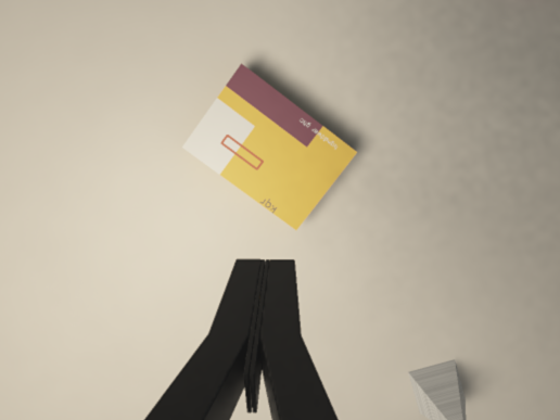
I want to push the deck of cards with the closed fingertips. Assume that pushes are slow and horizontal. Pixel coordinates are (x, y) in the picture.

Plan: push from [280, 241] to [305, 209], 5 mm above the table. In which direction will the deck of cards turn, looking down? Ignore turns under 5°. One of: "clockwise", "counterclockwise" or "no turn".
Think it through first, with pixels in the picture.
In the picture, it goes mostly up.
The center of mass is at [271, 148].
The push's line passes right of the center of mass.
Pushing up, right of the center of mass, turns it counterclockwise.
Answer: counterclockwise
